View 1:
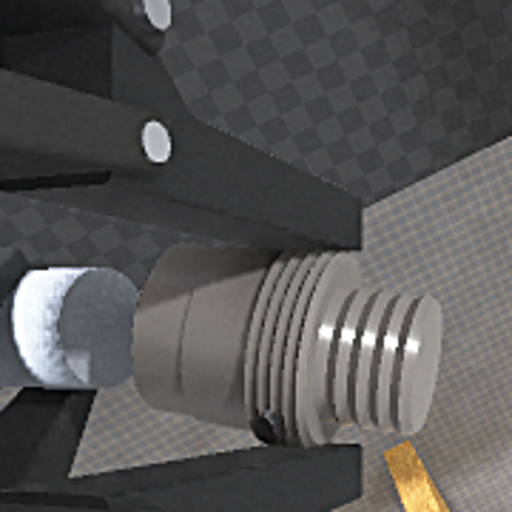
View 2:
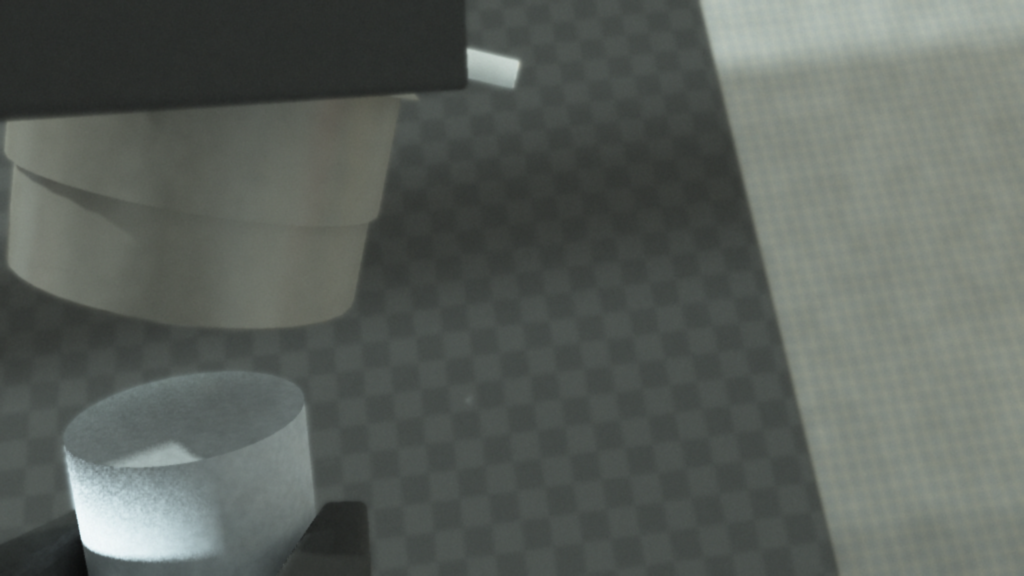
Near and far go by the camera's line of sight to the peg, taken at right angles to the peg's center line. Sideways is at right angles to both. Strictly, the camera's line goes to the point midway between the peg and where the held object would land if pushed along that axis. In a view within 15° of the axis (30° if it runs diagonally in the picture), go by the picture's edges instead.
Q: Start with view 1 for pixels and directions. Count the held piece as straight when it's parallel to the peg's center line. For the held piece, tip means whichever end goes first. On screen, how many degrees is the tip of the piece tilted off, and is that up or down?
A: 9°, up
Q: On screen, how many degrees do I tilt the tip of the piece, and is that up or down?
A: 9°, down
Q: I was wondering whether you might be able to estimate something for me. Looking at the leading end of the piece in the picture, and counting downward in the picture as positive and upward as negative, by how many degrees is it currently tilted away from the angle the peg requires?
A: -9°
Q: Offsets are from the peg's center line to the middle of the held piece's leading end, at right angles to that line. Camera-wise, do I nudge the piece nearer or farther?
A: nearer
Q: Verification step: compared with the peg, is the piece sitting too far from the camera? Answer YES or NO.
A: YES
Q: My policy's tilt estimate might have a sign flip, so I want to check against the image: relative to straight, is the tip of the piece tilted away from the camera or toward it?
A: The tip is tilted toward the camera.
